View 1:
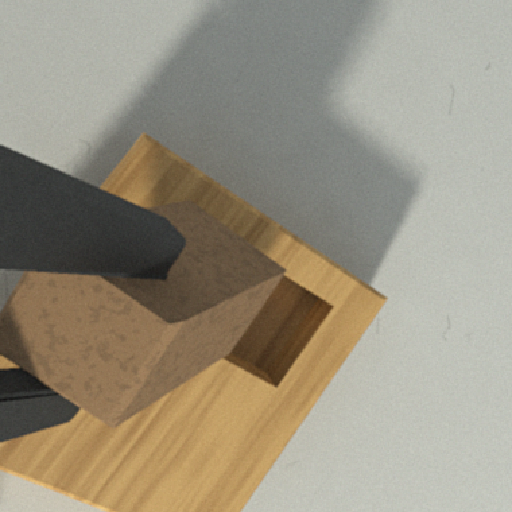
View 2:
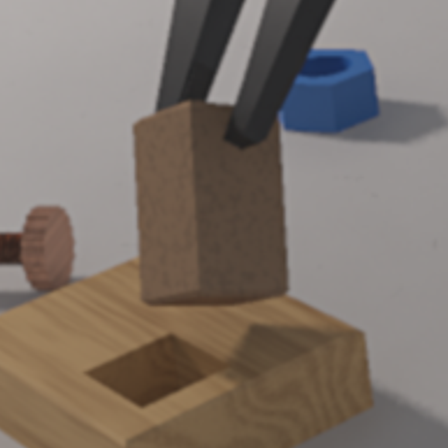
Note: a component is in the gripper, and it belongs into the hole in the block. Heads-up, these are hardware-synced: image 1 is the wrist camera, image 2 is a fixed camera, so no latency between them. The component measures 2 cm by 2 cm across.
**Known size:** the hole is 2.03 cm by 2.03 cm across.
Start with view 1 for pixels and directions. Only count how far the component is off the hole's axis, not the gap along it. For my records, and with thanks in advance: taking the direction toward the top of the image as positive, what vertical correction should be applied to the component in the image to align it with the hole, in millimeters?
-10 mm
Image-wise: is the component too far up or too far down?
Too far up
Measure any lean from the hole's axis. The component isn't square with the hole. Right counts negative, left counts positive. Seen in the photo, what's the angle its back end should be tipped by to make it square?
-32°
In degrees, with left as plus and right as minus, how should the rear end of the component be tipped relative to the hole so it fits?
-32°
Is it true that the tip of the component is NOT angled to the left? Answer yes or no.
yes
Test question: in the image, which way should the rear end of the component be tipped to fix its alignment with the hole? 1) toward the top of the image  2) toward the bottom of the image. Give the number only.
1
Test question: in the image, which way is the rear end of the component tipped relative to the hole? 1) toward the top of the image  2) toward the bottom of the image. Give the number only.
2
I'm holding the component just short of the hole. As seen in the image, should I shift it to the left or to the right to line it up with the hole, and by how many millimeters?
To the right, 9 mm
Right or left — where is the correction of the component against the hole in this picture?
Right
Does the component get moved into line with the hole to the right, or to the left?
right
